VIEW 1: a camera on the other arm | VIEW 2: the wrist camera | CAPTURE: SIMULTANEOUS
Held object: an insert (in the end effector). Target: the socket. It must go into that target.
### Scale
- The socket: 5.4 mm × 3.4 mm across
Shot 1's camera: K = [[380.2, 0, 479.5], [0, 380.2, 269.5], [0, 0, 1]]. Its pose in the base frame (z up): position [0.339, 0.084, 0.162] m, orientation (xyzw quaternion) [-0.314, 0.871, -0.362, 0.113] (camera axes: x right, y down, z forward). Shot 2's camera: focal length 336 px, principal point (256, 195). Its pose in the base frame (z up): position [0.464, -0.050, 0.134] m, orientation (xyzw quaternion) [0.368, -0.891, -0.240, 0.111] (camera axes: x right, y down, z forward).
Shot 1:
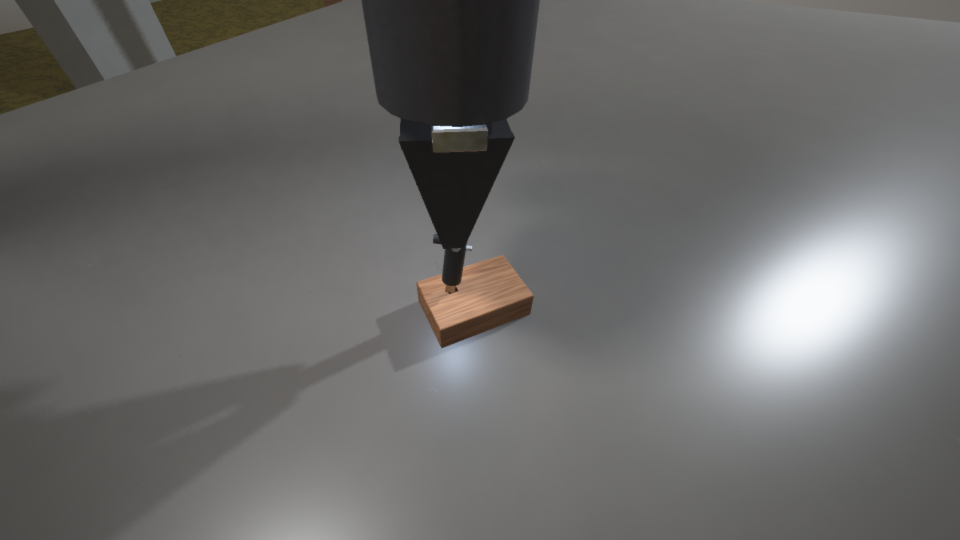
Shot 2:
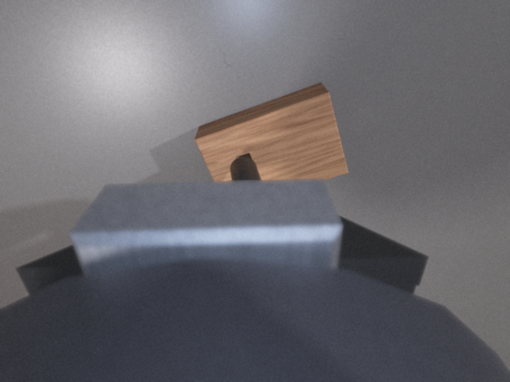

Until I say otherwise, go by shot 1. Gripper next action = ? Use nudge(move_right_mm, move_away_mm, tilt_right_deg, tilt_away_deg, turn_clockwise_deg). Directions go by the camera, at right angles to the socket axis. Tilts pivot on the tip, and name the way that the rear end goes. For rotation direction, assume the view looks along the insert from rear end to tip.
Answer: nudge(1.3, 0.5, -7, -2, -27)

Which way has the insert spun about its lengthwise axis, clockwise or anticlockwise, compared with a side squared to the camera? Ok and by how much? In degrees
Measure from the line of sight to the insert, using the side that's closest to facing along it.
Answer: Hard to tell from this view: somewhere between 25° clockwise and 7° anticlockwise. A closer look or another angle would help.

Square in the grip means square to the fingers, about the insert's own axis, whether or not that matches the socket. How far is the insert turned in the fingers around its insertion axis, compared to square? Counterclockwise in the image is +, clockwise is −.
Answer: -8°

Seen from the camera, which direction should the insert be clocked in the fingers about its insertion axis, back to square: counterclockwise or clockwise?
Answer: counterclockwise

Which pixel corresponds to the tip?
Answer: (450, 290)

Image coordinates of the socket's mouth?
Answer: (452, 290)

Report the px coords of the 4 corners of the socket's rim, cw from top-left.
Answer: (446, 289), (456, 286), (458, 290), (448, 294)

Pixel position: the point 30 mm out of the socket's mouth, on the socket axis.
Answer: (451, 246)

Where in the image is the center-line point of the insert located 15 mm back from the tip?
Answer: (452, 269)

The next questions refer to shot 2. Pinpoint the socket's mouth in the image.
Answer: (244, 158)

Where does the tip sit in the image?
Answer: (241, 160)

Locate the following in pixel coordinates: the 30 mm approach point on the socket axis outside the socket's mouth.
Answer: (243, 199)

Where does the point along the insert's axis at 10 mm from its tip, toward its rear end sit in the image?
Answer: (243, 170)

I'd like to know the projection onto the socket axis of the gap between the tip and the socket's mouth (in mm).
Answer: 0.5

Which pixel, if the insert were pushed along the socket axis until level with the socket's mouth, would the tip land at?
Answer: (241, 159)

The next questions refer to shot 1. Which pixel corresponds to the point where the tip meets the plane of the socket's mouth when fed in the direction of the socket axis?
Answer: (450, 291)
